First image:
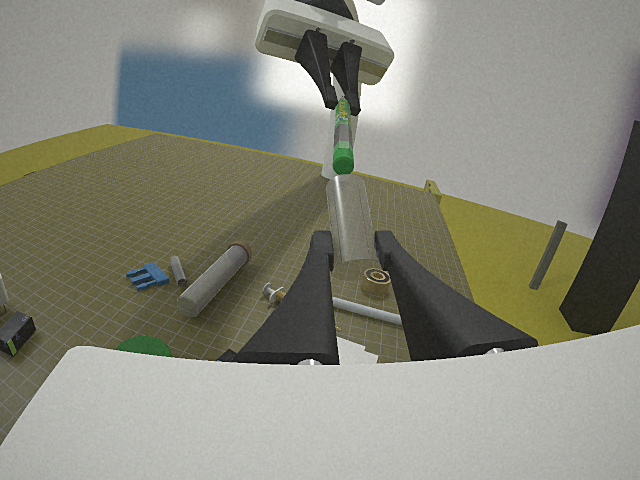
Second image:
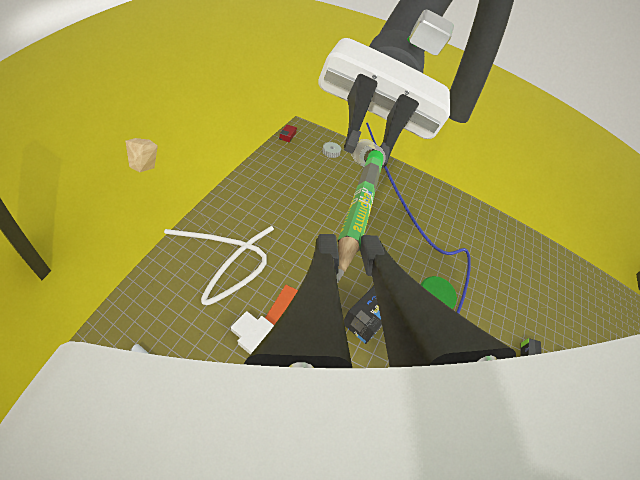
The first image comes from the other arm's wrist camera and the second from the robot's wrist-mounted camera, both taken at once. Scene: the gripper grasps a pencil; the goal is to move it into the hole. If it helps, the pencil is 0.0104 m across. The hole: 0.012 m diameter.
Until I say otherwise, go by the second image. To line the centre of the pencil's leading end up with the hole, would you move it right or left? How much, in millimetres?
left, 1 mm
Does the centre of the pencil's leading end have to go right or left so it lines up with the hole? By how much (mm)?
left, 1 mm
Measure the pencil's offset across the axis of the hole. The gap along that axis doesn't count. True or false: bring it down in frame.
True
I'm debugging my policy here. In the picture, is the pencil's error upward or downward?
Upward
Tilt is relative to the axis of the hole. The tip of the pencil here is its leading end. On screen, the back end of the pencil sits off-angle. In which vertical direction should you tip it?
Up
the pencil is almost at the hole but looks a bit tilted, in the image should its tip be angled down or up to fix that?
its tip should be angled down.
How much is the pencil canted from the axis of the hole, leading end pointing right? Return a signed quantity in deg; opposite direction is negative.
15
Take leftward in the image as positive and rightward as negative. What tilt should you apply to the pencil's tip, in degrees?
15°
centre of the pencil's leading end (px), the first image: x=343, y=167
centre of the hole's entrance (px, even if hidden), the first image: x=345, y=186
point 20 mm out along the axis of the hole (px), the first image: x=340, y=155
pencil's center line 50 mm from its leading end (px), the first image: x=343, y=129
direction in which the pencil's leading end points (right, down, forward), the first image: [-0.07, 0.61, -0.79]
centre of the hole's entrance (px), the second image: x=372, y=157
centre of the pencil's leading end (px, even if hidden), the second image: x=376, y=157
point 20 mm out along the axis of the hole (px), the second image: x=377, y=161
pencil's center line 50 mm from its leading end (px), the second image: x=365, y=191
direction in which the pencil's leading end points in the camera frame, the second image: [0.26, -0.55, 0.79]
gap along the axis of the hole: 10 mm
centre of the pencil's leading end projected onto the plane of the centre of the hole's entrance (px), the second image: x=373, y=155
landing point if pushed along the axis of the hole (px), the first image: x=345, y=184
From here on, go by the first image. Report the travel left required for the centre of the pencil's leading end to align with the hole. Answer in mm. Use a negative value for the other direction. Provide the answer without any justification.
0
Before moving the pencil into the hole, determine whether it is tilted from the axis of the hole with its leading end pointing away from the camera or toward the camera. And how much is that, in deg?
toward, 22°
